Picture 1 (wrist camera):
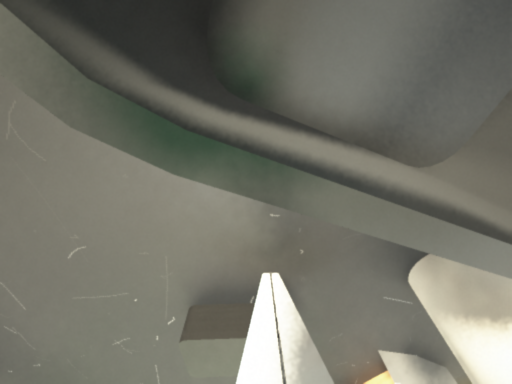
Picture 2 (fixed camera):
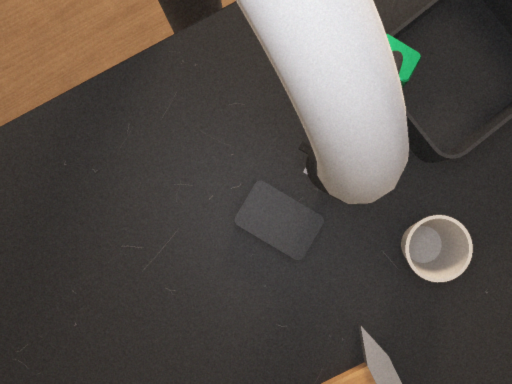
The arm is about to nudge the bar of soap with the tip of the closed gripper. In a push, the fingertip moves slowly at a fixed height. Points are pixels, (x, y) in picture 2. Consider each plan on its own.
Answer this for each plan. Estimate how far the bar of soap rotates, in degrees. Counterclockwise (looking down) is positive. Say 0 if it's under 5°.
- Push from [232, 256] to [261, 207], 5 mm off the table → -32
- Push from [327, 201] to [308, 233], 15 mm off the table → -26
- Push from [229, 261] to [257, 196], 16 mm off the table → -41
